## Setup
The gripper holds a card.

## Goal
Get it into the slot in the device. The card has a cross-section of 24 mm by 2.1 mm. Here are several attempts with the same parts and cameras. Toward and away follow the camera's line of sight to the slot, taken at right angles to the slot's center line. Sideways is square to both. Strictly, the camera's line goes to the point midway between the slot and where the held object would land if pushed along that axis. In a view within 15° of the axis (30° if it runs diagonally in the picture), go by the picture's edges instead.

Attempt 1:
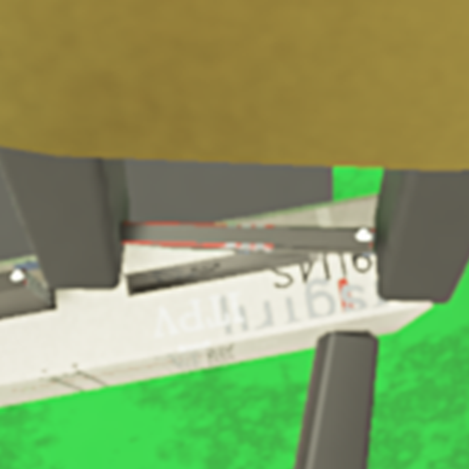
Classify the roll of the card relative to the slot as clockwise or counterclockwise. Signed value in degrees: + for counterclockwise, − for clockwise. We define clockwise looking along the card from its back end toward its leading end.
-12.9
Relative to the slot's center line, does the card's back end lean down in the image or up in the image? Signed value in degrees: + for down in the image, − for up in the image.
8.3
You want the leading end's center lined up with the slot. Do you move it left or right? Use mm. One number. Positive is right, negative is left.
-6.6
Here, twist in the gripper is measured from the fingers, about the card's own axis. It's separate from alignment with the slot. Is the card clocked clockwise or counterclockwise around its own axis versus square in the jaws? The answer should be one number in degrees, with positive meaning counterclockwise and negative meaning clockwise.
0.5
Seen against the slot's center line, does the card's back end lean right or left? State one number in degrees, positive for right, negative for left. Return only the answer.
-7.7
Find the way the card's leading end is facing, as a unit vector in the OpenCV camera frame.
[0.12, 0.05, 0.99]

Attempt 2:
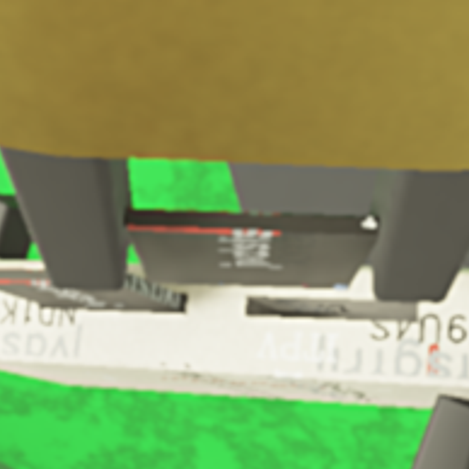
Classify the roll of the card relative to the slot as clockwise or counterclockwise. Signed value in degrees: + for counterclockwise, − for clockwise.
3.2
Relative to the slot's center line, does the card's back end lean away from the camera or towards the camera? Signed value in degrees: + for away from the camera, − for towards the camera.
-20.4
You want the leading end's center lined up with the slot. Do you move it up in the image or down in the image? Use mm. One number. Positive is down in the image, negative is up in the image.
-1.6
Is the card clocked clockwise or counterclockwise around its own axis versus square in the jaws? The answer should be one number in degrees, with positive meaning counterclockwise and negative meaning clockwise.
0.0
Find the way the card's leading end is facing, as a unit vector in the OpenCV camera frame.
[-0.01, 0.22, 0.98]

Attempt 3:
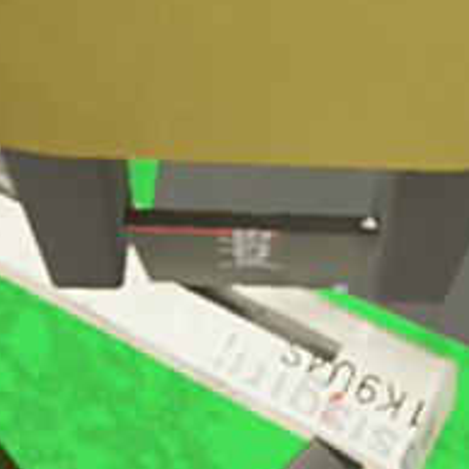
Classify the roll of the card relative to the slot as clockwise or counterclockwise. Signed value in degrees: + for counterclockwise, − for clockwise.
26.3
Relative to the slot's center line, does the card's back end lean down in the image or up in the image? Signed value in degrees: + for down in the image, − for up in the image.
4.3
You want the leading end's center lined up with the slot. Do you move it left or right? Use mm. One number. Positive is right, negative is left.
-1.1
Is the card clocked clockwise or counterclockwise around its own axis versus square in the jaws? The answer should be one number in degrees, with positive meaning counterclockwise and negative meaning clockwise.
0.0
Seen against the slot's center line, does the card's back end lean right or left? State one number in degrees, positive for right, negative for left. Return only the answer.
9.1
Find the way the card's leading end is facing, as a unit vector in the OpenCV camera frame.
[-0.01, 0.22, 0.98]

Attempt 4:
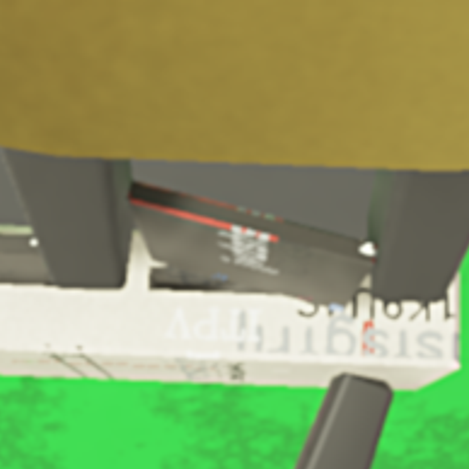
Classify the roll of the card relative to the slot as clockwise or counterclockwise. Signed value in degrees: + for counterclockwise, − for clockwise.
-12.9
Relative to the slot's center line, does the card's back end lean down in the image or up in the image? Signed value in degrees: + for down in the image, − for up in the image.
0.0
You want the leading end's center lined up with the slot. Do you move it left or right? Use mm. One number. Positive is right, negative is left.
0.0
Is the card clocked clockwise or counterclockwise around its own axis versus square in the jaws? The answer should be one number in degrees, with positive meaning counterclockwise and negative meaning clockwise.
-12.9
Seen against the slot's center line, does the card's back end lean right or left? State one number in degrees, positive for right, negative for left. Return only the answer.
0.0
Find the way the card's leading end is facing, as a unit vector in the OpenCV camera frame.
[-0.01, 0.22, 0.98]

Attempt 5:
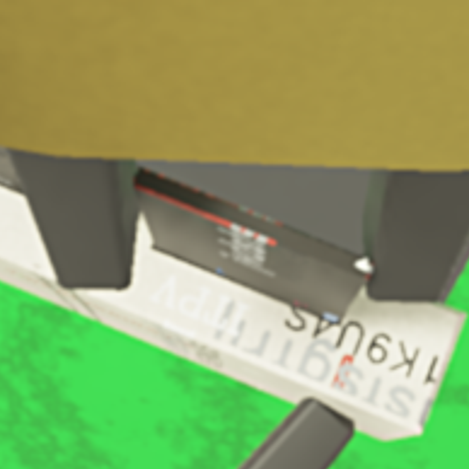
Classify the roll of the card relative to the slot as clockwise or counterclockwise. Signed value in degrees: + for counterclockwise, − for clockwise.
0.0
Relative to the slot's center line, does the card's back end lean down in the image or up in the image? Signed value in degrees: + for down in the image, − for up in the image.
0.2
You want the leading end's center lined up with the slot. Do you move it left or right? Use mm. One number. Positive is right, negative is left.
0.1
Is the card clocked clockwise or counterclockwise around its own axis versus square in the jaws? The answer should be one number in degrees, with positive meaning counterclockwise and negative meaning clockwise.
-20.4
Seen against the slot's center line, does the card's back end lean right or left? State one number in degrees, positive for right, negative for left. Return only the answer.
0.4
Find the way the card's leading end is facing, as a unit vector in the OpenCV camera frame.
[-0.01, 0.21, 0.98]
